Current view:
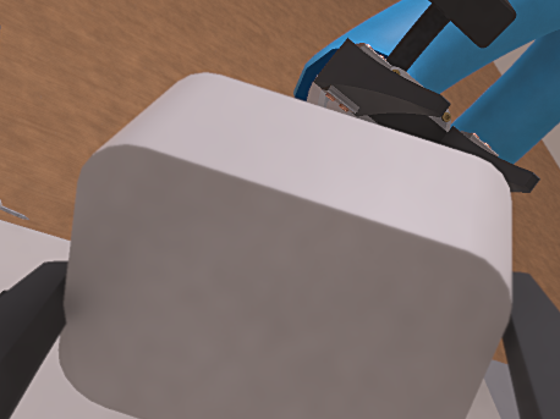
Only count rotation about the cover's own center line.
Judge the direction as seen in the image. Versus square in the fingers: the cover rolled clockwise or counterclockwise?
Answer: Clockwise
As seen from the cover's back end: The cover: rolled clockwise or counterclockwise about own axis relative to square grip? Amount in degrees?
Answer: Clockwise, 13.9°
